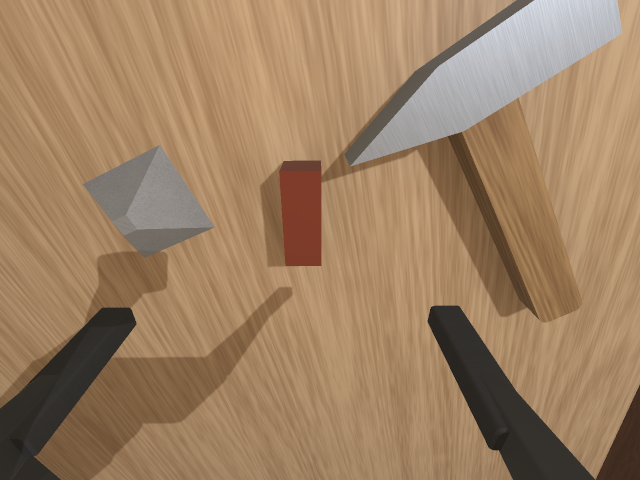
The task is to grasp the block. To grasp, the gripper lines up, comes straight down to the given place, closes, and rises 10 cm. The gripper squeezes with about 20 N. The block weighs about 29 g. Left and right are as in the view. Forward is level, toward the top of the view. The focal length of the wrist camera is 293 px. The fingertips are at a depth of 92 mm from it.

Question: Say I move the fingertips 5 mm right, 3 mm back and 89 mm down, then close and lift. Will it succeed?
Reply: Yes.
